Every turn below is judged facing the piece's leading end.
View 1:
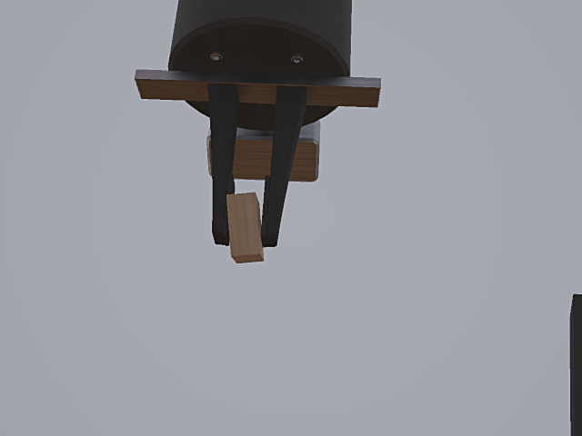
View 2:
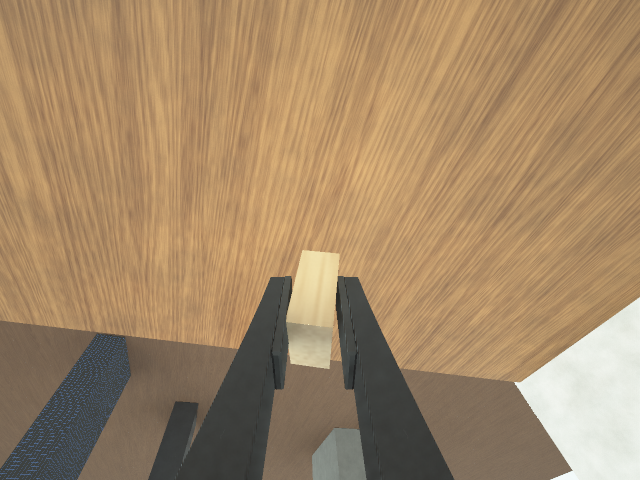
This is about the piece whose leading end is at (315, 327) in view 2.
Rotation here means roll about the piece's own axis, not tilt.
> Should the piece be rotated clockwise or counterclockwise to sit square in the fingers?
Clockwise
